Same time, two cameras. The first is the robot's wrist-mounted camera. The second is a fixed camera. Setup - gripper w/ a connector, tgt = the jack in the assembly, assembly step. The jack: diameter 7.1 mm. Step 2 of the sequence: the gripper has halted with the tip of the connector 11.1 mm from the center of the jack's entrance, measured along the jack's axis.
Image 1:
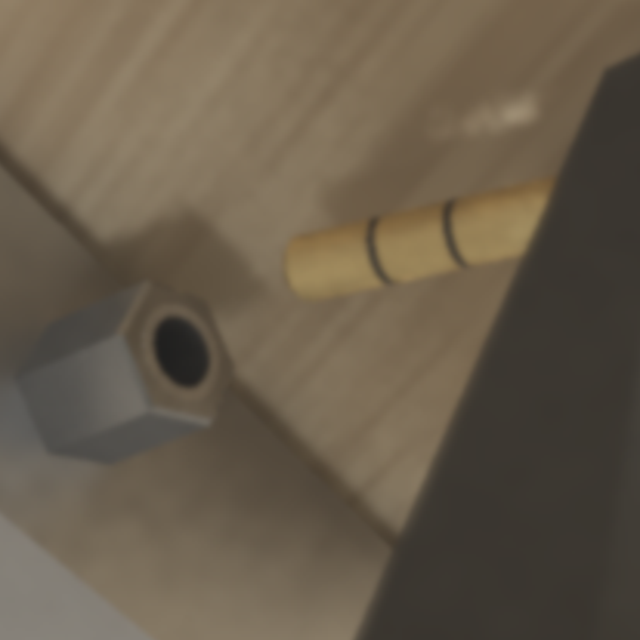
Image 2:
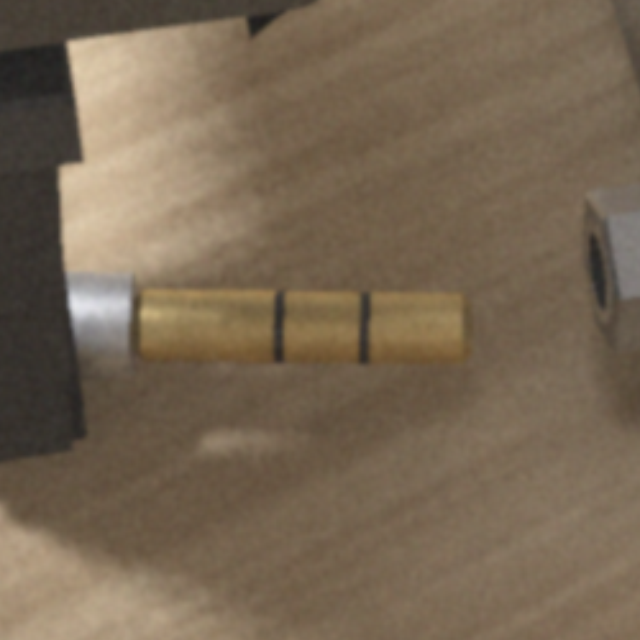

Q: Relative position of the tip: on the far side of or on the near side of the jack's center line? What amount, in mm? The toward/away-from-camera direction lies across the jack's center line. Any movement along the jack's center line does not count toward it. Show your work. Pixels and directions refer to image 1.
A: Image 1: tip at (295, 270), jack at (181, 351)
Image 2: tip at (472, 329), jack at (598, 271)
Let g be the gap along the axis, d the offset away from image 1's camera, and s the offset downward in image 1
s ≈ -2.8 mm
In image 1 it looks 11.7 mm out along the axis: 0.77 g + 0.64 d + 0.01 s = 11.7
In image 2 it looks 11.7 mm out along the axis: 0.98 g + 0.18 d + 0.03 s = 11.7
Solving: g = 11.1 mm, d = 5.0 mm
So: far side, 5.0 mm

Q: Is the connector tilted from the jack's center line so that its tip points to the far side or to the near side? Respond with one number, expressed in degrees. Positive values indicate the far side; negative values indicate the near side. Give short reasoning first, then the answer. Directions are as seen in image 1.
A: If it were straight, the connector would be seen about 55° from end-on
It's seen about 61° from end-on
Its tail end leans 61 - 55 = 6° to the far side, so its tip points to the near side
So: -6

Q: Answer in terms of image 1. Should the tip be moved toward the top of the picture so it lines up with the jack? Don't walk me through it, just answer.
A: no

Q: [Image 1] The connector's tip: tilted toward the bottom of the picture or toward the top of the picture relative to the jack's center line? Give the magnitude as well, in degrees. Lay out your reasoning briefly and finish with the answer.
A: Tip at (295, 270)
20 mm back along its center line: (493, 225)
If it were straight, that would be at (472, 195)
The difference has a component of 36.1 px toward the bottom of the picture
At about 11.09 px/mm, that's 36.1 / 11.09 = 3.3 mm
Its tail end leans asin(3.3 / 20) = 9° that way, so its tip points toward the top of the picture
So: up, 9°
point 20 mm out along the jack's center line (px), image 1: (355, 278)
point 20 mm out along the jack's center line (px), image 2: (373, 302)
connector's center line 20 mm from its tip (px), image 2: (246, 326)
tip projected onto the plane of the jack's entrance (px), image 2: (594, 312)
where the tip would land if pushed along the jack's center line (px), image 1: (202, 310)

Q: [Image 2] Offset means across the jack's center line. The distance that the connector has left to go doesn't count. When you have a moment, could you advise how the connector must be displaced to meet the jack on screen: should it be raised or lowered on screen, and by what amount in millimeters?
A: Raised, 3.5 mm

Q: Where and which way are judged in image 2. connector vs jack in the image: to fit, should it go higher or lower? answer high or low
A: high
